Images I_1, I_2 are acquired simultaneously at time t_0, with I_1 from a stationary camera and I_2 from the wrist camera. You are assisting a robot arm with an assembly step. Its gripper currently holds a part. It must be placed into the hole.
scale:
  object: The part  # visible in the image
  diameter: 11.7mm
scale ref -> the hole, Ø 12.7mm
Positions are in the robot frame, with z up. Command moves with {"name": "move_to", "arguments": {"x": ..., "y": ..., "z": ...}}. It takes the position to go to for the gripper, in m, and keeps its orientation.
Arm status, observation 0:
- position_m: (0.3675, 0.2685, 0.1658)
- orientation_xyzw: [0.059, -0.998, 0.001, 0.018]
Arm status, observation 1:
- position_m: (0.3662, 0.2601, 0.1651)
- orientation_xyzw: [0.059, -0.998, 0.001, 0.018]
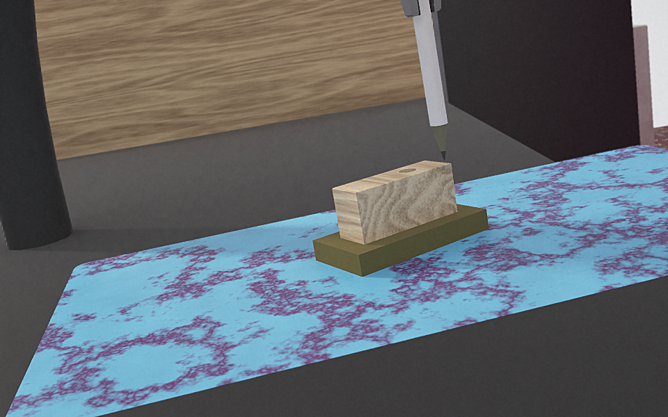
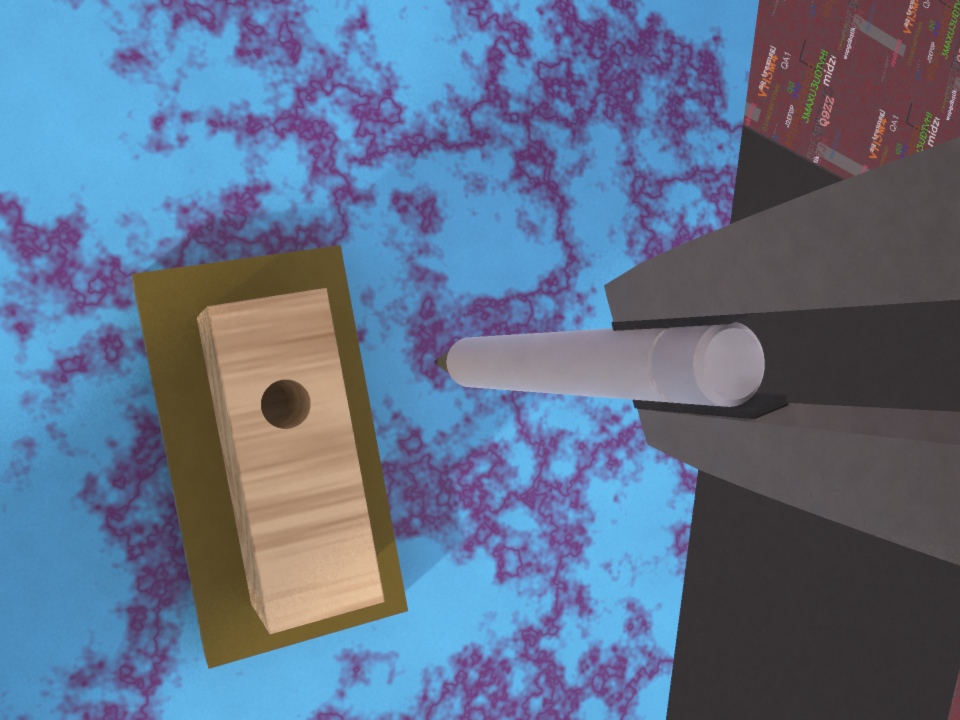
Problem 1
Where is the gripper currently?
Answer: (0.3662, 0.2601, 0.1651)
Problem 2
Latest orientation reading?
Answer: [0.059, -0.998, 0.001, 0.018]
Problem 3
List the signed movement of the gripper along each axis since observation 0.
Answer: (-0.0013, -0.0084, -0.0007)
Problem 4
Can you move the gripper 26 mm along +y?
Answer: {"name": "move_to", "arguments": {"x": 0.3662, "y": 0.2861, "z": 0.1651}}
